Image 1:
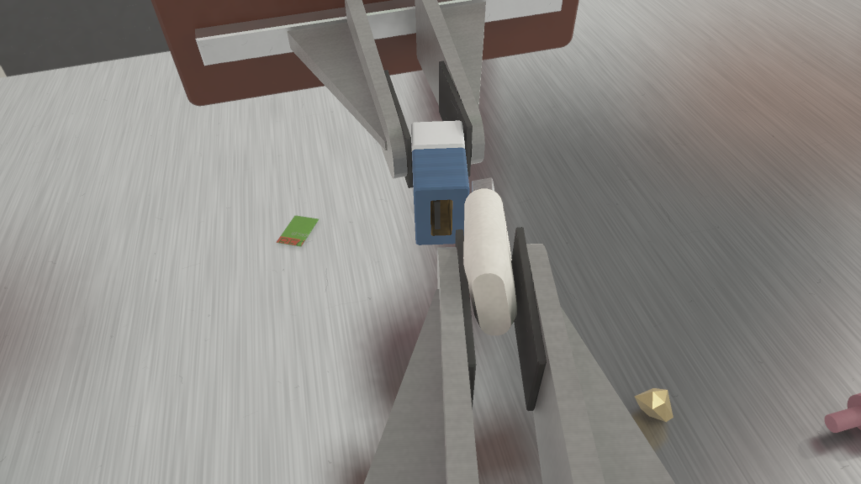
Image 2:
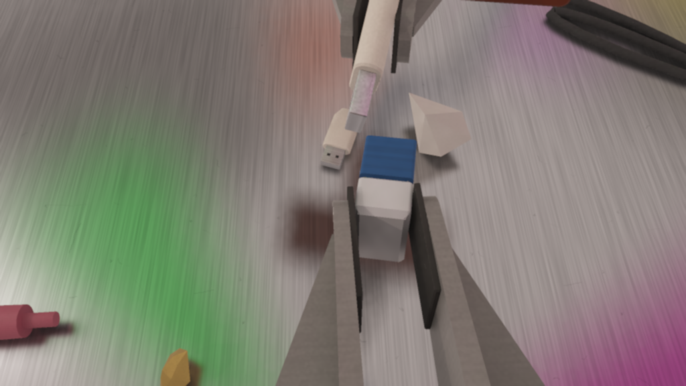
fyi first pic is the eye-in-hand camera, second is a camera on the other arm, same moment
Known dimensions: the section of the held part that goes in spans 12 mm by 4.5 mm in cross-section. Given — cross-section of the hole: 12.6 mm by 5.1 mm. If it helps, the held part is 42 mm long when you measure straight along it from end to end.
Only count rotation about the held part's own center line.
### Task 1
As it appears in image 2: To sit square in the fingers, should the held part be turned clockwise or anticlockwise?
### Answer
Anticlockwise
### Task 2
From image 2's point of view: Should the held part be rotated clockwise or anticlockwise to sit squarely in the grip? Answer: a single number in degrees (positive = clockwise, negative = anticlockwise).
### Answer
-10
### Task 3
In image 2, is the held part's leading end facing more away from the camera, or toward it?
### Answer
Toward
